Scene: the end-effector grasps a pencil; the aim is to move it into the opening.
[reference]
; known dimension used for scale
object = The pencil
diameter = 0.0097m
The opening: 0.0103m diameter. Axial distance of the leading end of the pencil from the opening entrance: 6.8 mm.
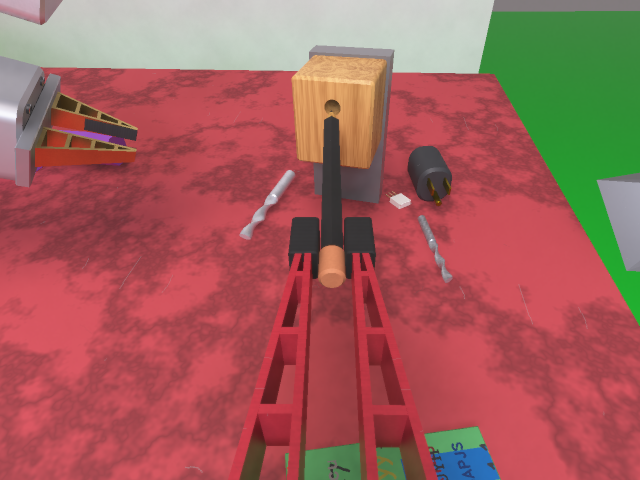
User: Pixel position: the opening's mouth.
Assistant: (332, 107)
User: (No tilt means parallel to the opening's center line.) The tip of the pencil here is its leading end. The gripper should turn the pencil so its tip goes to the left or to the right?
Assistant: So the tip goes to the right.
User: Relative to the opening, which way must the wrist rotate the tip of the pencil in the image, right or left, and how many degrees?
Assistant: Right, 15.6 degrees
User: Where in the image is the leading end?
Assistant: (331, 111)
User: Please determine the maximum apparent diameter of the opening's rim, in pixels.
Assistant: 17 px
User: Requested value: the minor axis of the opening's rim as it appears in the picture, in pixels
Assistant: 15 px
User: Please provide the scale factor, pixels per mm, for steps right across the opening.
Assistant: 1.6
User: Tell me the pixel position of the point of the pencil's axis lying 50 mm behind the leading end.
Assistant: (331, 153)
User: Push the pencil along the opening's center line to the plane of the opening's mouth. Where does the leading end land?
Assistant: (334, 106)
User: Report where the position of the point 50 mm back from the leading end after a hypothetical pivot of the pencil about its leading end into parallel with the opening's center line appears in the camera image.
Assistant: (305, 149)
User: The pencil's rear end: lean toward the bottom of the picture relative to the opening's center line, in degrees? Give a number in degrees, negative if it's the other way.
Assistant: 0.9
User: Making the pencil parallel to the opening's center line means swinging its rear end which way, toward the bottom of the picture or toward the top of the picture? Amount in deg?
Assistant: Up, 0.9°
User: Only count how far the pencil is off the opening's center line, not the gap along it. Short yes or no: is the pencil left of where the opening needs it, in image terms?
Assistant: No
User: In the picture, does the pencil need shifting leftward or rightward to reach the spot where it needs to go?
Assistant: It needs shifting leftward.
